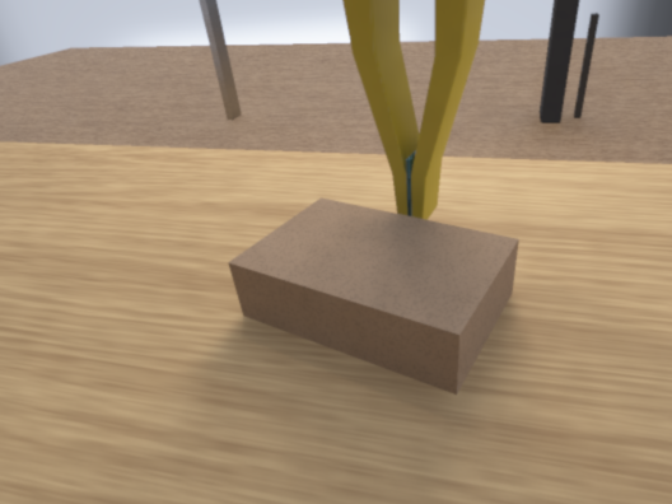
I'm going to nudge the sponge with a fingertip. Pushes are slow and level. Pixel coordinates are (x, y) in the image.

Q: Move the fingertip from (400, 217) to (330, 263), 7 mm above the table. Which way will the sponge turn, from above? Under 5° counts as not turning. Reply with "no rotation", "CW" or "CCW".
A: CCW
